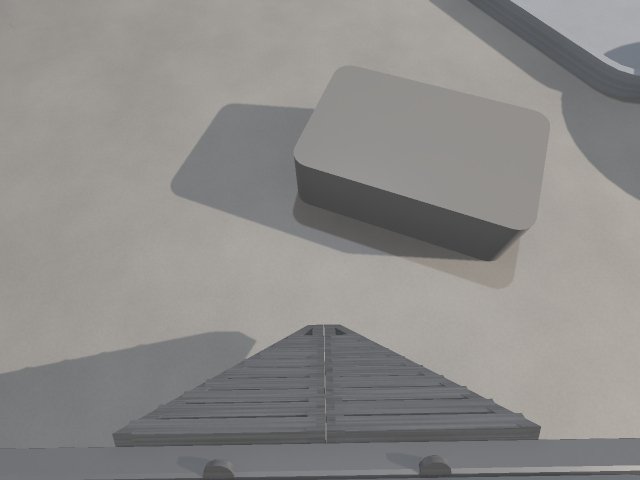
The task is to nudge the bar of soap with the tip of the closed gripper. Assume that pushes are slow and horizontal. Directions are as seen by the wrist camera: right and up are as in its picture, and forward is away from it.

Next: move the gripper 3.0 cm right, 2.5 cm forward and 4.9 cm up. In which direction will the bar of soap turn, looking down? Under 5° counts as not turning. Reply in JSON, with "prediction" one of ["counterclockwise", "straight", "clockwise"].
{"prediction": "straight"}
